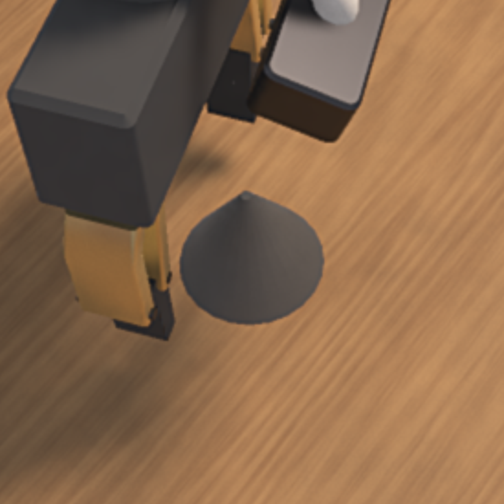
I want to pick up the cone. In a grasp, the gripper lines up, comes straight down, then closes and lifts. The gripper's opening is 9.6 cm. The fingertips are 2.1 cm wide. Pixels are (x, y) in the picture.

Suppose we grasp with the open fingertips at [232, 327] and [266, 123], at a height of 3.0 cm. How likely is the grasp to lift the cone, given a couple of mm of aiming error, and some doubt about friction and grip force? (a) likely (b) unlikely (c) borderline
c
